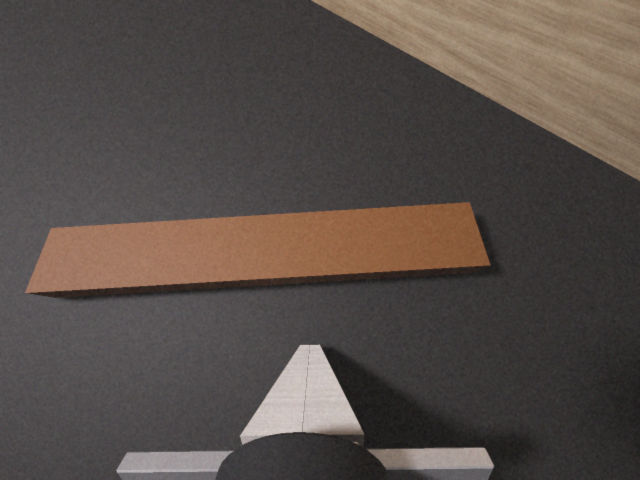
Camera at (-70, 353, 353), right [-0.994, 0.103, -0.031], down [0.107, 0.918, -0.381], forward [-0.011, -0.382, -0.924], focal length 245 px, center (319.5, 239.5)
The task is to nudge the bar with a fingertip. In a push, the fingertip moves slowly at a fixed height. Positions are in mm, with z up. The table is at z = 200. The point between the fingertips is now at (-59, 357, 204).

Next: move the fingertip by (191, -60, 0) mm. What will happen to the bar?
It slides along with almost no turn.

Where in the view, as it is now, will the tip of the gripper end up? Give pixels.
(4, 279)

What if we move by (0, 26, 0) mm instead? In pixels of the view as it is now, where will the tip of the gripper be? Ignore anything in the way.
(314, 404)
